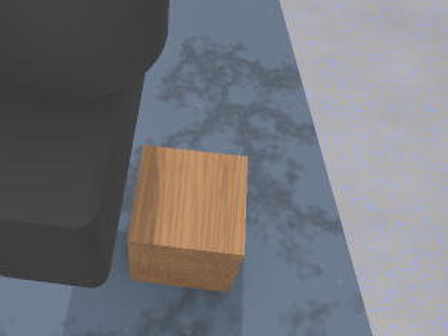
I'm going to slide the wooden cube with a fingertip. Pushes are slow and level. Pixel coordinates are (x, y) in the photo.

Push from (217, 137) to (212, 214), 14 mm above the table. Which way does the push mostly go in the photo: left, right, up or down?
down

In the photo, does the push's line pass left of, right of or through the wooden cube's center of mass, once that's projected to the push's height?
Right of it

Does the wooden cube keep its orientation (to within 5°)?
No
